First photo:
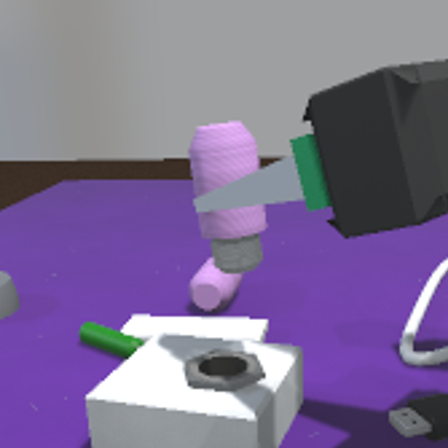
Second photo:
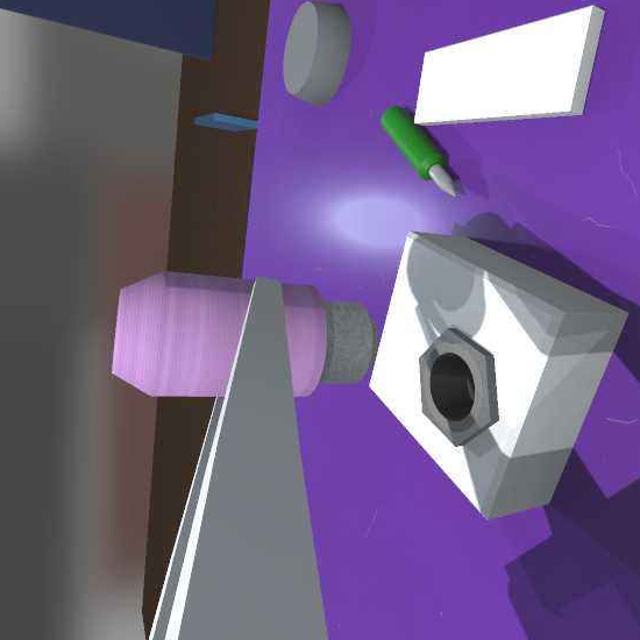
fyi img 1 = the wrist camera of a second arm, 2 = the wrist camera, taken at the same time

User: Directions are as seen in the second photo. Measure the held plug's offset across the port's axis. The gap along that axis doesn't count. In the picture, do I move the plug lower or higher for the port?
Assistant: Move it lower in the picture.
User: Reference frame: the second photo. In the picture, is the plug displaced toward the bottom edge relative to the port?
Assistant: No
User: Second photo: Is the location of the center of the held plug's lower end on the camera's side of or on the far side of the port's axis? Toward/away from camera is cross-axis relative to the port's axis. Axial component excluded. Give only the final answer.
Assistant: camera's side
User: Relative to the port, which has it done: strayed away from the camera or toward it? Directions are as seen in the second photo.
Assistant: toward
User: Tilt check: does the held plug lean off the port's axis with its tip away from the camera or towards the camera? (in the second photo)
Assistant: towards
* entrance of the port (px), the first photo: (223, 366)
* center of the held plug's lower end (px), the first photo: (239, 268)
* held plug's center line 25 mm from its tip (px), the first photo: (229, 200)
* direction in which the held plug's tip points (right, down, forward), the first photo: [0.14, 0.94, 0.31]
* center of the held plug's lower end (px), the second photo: (365, 343)
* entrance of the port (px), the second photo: (451, 386)
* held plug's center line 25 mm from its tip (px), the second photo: (255, 337)
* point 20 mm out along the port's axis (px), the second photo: (389, 391)
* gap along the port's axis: 32 mm
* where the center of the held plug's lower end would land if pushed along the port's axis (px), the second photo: (473, 340)
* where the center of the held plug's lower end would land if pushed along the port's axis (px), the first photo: (243, 349)
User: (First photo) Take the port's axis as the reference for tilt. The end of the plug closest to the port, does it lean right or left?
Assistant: It leans right.
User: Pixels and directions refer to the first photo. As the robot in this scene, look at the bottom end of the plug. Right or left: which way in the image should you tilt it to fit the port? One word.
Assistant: left
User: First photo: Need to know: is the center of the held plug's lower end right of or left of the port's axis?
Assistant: right
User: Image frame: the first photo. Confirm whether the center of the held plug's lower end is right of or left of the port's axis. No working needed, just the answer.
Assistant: right
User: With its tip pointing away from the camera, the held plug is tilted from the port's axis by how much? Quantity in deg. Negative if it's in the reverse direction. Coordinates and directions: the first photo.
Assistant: -3
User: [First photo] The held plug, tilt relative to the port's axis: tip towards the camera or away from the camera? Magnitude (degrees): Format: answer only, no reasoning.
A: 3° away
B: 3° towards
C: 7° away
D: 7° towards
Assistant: B
